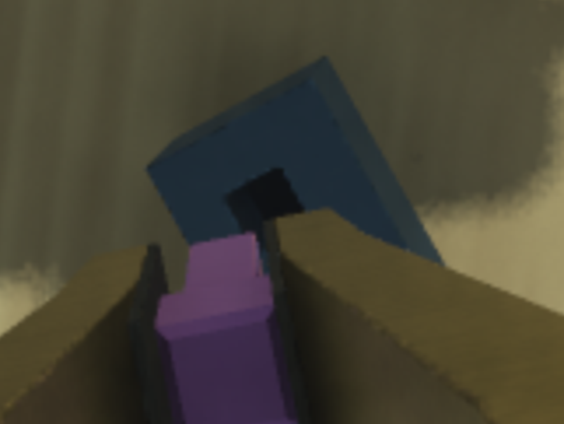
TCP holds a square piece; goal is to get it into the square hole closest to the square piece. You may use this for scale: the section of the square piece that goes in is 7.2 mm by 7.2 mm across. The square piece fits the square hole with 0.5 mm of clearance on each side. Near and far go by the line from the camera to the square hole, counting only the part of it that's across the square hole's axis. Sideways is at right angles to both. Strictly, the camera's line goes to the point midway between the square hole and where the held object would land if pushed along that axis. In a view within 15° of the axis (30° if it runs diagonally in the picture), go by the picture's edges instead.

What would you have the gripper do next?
Tilt the square piece's tail end 5.4° left and 8.2° away from the camera, pivoting on its tip. Twist it 18.2° counterclockwise, as seen from its tail end. Shift the square piece 1.0 mm towards the camera. Then guide it straight in.
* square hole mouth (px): [266, 210]
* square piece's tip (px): [228, 271]
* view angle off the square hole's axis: 15.6°
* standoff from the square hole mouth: 25.3 mm
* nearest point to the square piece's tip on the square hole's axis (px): [236, 265]
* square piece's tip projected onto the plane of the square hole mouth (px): [259, 215]
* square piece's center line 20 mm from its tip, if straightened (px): [196, 328]
